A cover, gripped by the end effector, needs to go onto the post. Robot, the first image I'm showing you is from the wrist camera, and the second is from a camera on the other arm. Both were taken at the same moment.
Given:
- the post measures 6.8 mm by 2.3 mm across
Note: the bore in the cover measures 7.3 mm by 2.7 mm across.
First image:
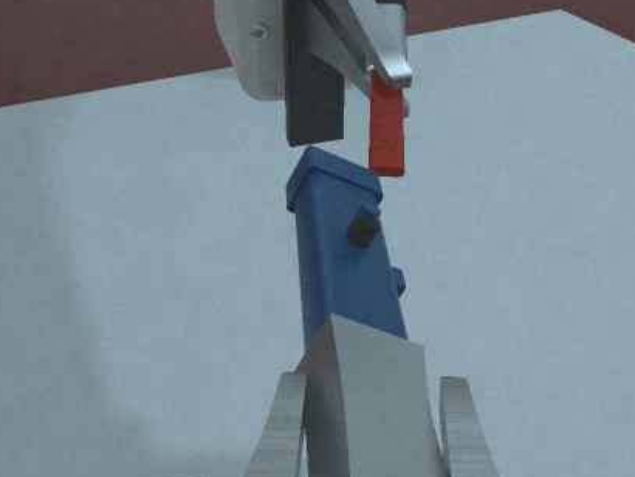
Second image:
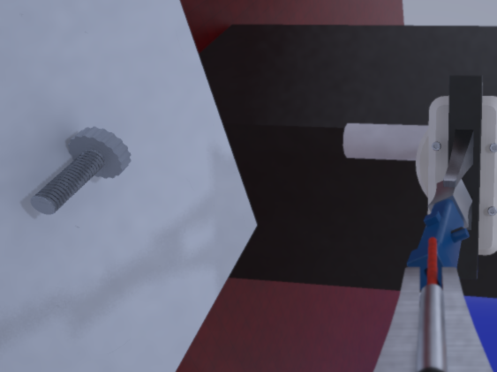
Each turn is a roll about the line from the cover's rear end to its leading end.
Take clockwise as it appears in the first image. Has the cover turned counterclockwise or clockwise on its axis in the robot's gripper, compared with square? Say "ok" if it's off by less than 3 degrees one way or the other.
clockwise
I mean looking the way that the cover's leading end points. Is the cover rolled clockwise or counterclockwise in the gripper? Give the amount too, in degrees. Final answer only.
clockwise, 26 degrees
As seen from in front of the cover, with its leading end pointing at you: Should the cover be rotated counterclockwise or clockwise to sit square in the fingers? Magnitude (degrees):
clockwise, 26 degrees
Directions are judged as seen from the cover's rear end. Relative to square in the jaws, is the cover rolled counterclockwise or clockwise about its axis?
clockwise
